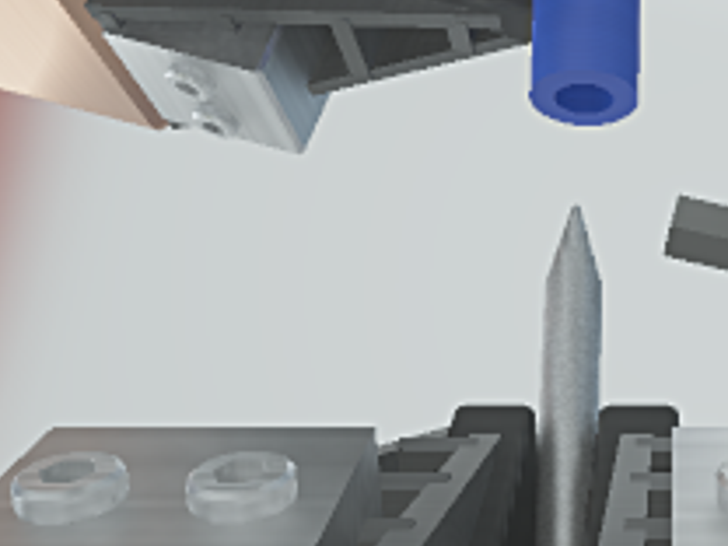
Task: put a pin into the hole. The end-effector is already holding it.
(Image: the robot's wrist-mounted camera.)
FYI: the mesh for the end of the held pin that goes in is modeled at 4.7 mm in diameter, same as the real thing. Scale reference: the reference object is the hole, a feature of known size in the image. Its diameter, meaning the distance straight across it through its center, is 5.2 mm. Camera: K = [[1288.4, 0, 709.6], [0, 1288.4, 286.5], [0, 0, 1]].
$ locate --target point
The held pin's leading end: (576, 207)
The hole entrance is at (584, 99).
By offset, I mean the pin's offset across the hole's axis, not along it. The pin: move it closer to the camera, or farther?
Farther

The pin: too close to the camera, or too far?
Too close

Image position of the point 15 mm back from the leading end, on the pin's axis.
(570, 378)

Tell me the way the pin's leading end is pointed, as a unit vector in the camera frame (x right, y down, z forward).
[-0.01, -0.93, 0.38]

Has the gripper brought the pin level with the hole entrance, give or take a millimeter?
no

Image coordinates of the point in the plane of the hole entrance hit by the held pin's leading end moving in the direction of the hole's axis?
(580, 87)

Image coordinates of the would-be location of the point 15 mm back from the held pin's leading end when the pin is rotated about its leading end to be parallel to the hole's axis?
(570, 378)

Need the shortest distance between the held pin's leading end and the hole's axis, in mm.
2
